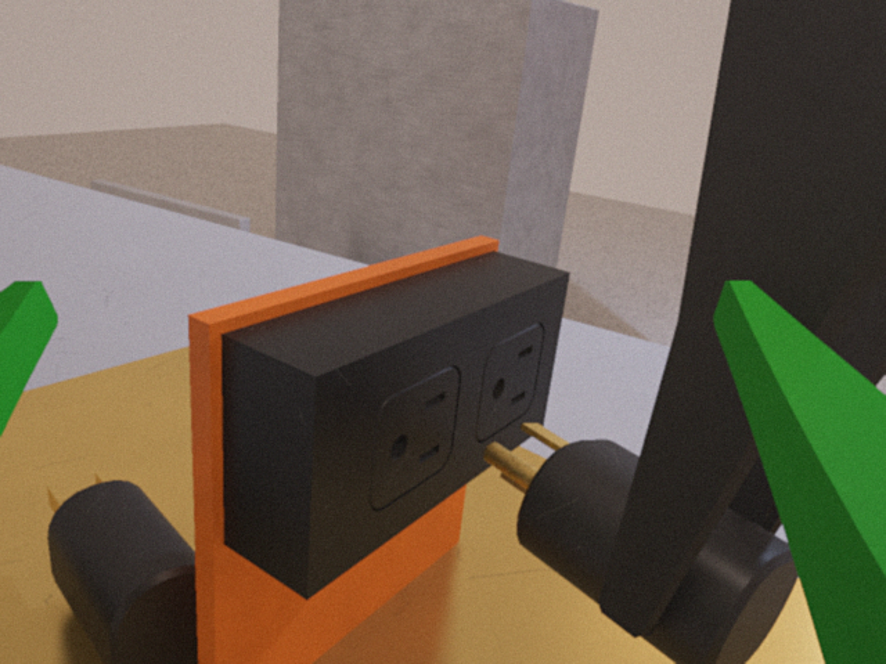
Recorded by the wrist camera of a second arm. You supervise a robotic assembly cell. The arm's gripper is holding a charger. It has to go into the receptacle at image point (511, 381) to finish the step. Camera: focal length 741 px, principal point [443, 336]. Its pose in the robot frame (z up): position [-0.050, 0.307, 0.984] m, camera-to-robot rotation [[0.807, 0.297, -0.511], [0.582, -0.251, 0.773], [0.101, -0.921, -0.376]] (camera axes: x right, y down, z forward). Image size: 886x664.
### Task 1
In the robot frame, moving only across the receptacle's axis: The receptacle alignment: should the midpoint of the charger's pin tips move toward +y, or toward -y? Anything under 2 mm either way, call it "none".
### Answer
+y
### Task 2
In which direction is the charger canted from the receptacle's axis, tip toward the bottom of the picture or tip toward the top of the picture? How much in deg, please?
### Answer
8° up
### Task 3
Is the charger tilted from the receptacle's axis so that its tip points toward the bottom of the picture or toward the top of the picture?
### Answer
up
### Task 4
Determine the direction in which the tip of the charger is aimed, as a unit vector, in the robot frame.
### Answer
[-0.98, 0.19, 0.05]
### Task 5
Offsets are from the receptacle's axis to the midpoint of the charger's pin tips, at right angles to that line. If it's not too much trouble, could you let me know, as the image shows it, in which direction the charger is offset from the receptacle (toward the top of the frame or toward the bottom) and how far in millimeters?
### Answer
Toward the bottom of the frame, 15.5 mm
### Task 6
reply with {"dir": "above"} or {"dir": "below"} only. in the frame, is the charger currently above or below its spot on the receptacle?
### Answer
{"dir": "below"}
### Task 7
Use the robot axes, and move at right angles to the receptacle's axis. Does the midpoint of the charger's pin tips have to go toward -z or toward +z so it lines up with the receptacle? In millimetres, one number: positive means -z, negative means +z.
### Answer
-10.7
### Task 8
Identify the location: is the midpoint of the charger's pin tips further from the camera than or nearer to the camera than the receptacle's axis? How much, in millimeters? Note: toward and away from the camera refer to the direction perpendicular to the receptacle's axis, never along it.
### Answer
5.3 mm nearer
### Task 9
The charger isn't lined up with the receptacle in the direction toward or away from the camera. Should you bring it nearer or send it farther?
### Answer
Farther
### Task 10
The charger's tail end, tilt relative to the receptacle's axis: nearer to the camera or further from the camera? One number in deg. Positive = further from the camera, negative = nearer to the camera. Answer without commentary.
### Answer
-8
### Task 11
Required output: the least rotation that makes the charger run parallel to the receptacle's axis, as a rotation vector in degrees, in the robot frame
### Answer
[0, -3, 11]
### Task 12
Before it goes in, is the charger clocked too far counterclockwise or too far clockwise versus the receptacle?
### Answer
clockwise
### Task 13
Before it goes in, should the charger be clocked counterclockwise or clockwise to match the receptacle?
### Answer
counterclockwise
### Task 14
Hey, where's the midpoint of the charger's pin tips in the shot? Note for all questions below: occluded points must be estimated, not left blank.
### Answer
[504, 449]
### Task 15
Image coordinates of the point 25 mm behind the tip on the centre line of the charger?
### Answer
[591, 507]
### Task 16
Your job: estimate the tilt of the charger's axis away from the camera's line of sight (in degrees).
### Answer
60
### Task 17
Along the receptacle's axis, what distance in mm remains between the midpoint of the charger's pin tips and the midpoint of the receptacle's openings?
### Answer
7.4 mm
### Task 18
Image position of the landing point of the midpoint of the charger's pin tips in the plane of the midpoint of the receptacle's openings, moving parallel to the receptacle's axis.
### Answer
[478, 438]
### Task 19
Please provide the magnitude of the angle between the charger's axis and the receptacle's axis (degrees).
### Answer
11
